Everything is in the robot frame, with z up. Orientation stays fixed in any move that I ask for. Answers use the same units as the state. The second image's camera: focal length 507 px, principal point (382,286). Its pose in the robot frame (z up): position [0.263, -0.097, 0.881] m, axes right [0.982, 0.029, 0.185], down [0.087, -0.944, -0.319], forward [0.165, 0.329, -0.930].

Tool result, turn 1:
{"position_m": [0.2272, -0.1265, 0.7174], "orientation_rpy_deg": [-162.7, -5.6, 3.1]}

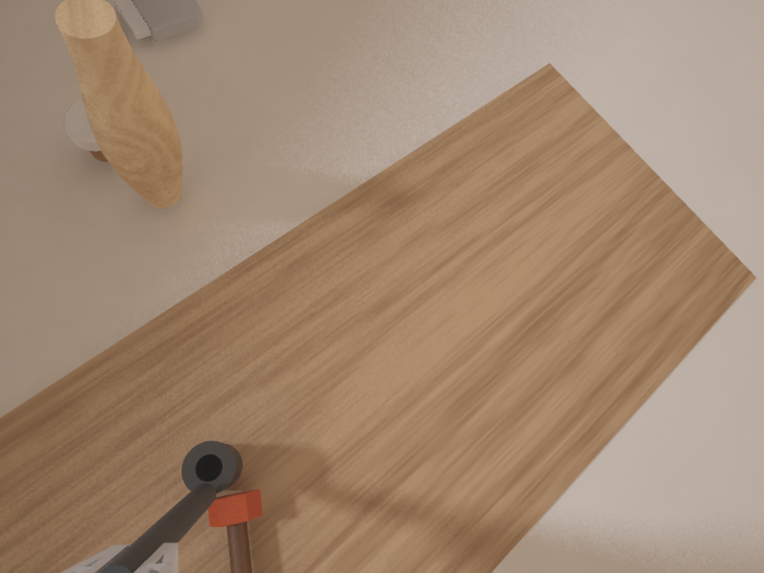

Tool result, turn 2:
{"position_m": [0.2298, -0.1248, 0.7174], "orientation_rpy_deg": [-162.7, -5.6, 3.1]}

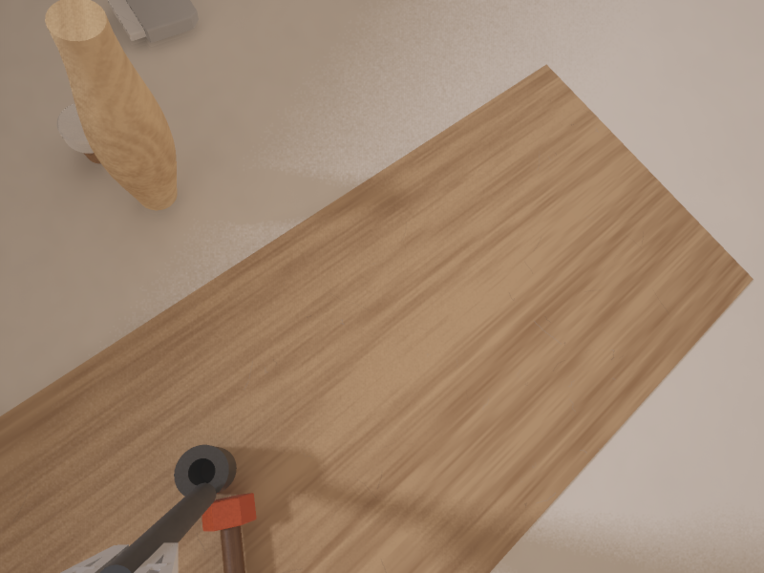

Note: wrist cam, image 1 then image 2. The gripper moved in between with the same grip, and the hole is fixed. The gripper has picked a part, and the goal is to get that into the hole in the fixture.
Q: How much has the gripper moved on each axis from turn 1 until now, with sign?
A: [0.0026, 0.0017, 0.0000]
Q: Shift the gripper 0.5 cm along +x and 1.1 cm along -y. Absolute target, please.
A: [0.2348, -0.1358, 0.7174]
